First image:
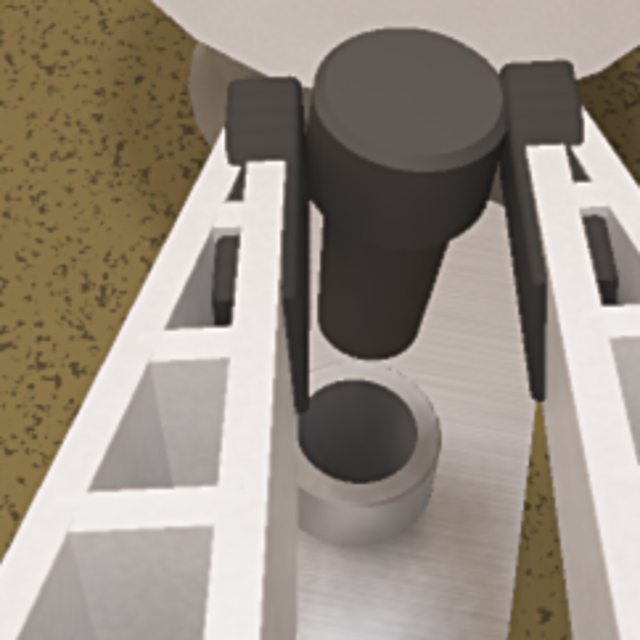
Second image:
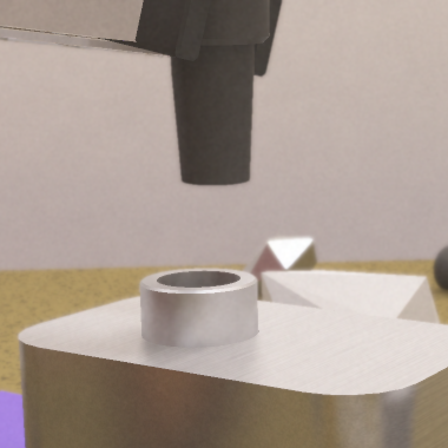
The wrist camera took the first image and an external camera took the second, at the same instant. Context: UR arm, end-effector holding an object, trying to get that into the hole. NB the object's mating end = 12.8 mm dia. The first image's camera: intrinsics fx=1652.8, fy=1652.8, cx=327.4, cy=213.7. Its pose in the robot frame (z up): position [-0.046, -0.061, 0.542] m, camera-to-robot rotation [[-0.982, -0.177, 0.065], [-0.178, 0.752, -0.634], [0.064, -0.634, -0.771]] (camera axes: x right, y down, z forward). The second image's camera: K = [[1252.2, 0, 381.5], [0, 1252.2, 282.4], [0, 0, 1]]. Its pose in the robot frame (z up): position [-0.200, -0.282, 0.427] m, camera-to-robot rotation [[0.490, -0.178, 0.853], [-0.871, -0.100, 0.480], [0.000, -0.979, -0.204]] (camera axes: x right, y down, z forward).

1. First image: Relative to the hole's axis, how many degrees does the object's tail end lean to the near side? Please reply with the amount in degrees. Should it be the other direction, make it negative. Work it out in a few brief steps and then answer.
Leading end at (368,318)
30 mm back along its center line: (407,120)
If it were straight, that would be at (396,123)
The difference has a component of 5.1 px to the far side
At about 8.11 px/mm, that's 5.1 / 8.11 = 0.6 mm
Its tail end leans asin(0.6 / 30) = 1° that way, so its leading end points to the near side
Final answer: -1
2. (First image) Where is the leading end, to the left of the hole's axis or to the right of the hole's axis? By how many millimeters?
0.5 mm left
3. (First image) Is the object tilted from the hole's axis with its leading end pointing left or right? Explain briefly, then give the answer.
Leading end at (368,318)
30 mm back along its center line: (407,120)
If it were straight, that would be at (396,123)
The difference has a component of 11.0 px right
At about 11.09 px/mm, that's 11.0 / 11.09 = 1.0 mm
Its tail end leans asin(1.0 / 30) = 2° that way, so its leading end points left
Final answer: Left
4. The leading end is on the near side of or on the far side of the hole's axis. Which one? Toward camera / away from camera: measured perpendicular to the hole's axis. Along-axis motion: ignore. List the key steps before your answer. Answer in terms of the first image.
The first image: leading end at (368,318), hole at (357,430)
The second image: leading end at (215,180), hole at (198,278)
Let g be the gap along the axis, d the offset away from the first image's camera, and s the offset to the right in the first image
s ≈ -0.5 mm
In the first image it looks 11.6 mm out along the axis: 0.53 g + 0.85 d = 11.6
In the second image it looks 15.5 mm out along the axis: 0.98 g - 0.11 d - 0.16 s = 15.5
Solving: g = 16.1 mm, d = 3.6 mm
Final answer: Far side
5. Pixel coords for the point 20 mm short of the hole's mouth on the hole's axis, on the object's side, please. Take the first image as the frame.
(372,324)
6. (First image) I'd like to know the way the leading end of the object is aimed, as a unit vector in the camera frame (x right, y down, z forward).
[-0.10, 0.64, 0.76]
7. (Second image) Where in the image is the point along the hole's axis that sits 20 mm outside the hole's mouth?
(195,155)
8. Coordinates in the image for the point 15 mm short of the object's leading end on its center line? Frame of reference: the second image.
(213,84)
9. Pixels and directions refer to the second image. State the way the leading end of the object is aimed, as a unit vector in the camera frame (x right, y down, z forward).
[0.00, 0.97, 0.24]
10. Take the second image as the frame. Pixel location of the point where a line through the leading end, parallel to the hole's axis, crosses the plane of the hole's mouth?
(218,280)
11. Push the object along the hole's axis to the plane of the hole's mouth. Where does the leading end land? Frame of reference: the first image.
(356,403)
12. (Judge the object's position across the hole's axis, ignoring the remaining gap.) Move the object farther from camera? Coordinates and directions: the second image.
Yes
